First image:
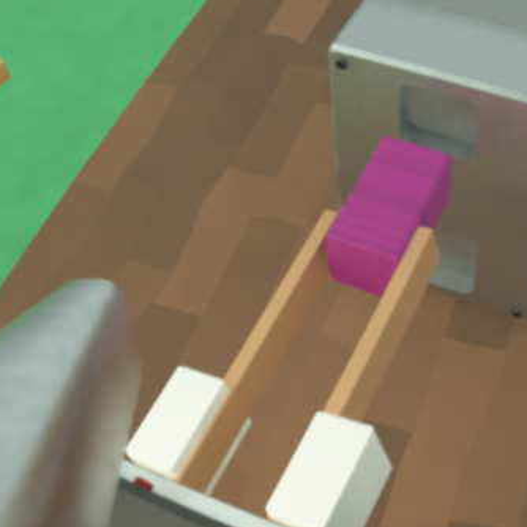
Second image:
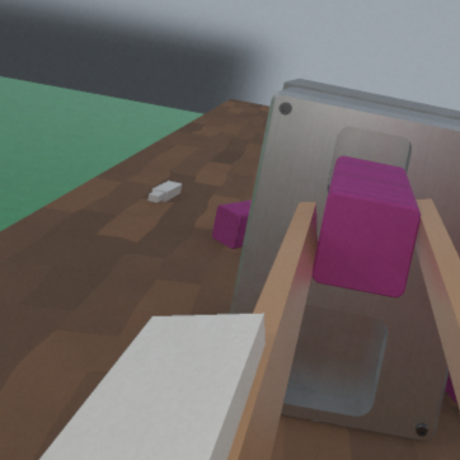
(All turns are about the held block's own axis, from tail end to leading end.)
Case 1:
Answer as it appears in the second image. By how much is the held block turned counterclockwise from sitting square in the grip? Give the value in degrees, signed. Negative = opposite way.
-13
